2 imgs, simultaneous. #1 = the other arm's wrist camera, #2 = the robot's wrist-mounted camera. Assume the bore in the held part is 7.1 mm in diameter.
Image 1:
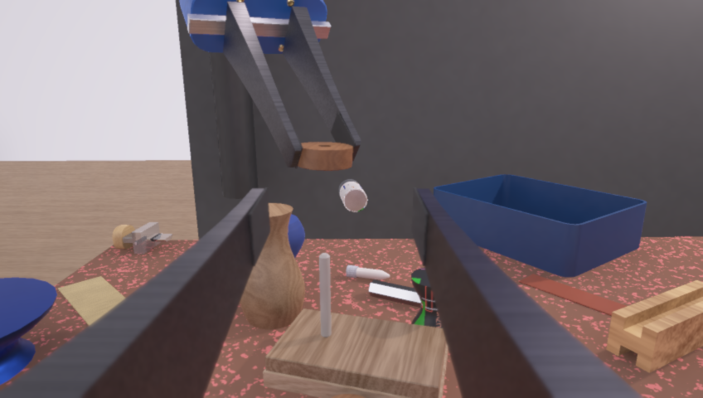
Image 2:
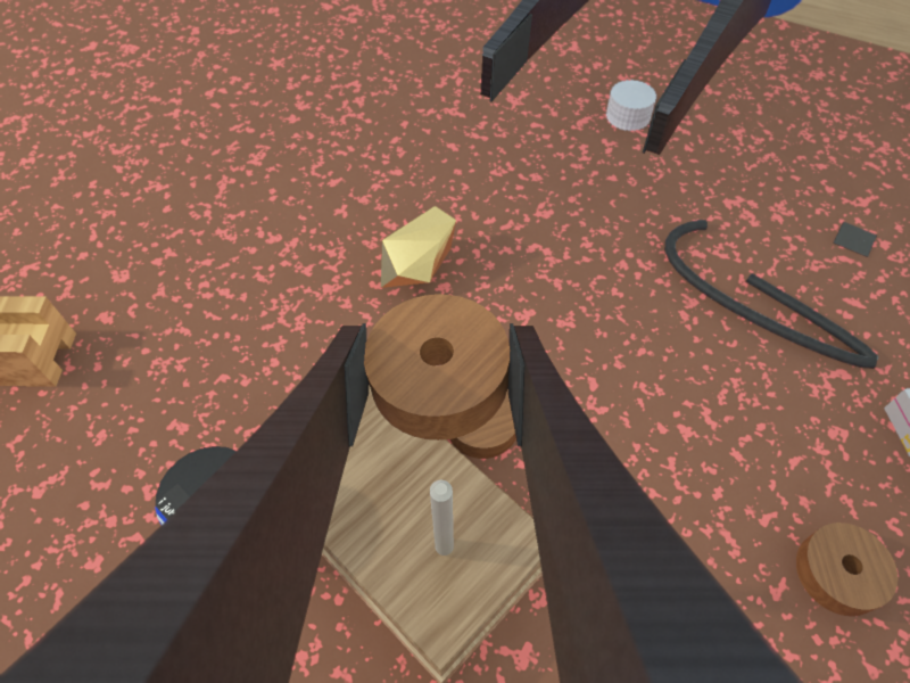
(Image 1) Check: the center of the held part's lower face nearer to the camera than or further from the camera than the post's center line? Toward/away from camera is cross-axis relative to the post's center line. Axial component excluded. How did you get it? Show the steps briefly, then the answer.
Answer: Image 1: leading end at [324, 165], post at [324, 254]
Image 2: leading end at [439, 378], post at [440, 488]
Let g be the gap along the axis, d the offset away from image 1's camera, and s the offset to the right in image 1
s ≈ 1.0 mm
In image 1 it looks 48.2 mm out along the axis: 0.93 g + 0.37 d = 48.2
In image 2 it looks 23.6 mm out along the axis: 0.37 g - 0.82 d + 0.45 s = 23.6
Solving: g = 53.5 mm, d = -4.1 mm
Answer: nearer

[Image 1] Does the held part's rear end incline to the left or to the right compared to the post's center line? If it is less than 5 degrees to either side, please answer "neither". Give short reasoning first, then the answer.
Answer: Leading end at [324, 165]
10 mm back along its center line: [324, 147]
If it were straight, that would be at [324, 147]
The difference has a component of 0.7 px to the right
At about 1.85 px/mm, that's 0.7 / 1.85 = 0.4 mm
Its rear end leans asin(0.4 / 10) = 2° that way, so its leading end points to the left
Answer: neither
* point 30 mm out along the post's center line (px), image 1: [323, 204]
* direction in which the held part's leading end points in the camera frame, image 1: [-0.04, 0.97, 0.26]
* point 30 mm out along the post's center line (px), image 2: [438, 442]
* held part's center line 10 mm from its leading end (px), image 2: [436, 353]
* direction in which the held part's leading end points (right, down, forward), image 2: [0.04, 0.57, 0.82]
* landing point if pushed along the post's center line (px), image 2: [444, 474]
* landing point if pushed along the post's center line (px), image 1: [326, 256]
